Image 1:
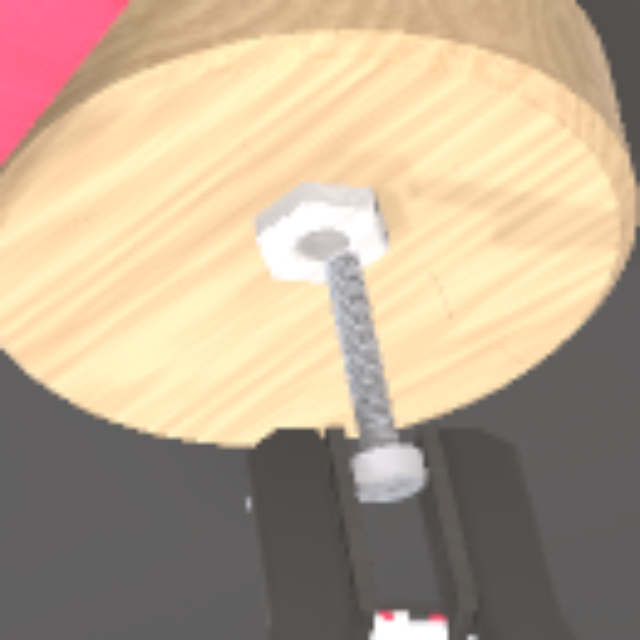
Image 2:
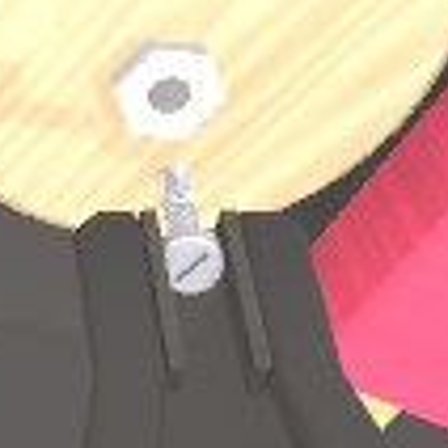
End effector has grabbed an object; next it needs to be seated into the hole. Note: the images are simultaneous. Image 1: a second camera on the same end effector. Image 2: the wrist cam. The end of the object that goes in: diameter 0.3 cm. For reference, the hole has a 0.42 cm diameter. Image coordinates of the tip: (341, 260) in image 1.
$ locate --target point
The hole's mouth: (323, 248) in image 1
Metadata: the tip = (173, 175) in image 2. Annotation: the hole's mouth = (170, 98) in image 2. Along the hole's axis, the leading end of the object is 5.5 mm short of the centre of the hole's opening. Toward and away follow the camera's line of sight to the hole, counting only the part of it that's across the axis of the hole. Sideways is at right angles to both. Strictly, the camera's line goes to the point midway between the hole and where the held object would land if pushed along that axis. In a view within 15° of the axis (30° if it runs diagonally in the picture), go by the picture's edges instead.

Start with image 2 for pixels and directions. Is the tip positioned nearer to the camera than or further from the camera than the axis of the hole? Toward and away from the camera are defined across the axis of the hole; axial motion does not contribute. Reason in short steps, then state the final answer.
Image 2: tip at (173, 175), hole at (170, 98)
Image 1: tip at (341, 260), hole at (323, 248)
Let g be the gap along the axis, d the offset away from image 2's camera, and s the offset to the right in image 2
s ≈ -2.1 mm
In image 2 it looks 7.3 mm out along the axis: 0.56 g + 0.83 d + 0.01 s = 7.3
In image 1 it looks 1.1 mm out along the axis: 0.79 g - 0.6 d + 0.09 s = 1.1
Solving: g = 5.5 mm, d = 5.1 mm
Final answer: Further
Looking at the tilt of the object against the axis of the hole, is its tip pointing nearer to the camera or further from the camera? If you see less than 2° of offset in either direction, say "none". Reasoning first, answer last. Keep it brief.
Tip at (173, 175)
10 mm back along its center line: (181, 219)
If it were straight, that would be at (192, 236)
The difference has a component of 17.8 px nearer to the camera
At about 8.38 px/mm, that's 17.8 / 8.38 = 2.1 mm
Its rear end leans asin(2.1 / 10) = 12° that way, so its tip points further from the camera
Final answer: Further
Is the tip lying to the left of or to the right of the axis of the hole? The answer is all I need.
Left
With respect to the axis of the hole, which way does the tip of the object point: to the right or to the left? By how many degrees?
Right, 3°
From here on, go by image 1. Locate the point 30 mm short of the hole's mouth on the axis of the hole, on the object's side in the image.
(361, 565)
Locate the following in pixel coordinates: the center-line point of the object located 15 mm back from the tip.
(378, 434)
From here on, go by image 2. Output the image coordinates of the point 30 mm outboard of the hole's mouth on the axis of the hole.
(234, 286)
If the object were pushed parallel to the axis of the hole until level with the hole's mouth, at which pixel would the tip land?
(163, 144)
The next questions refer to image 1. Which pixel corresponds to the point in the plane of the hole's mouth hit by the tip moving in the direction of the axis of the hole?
(334, 205)
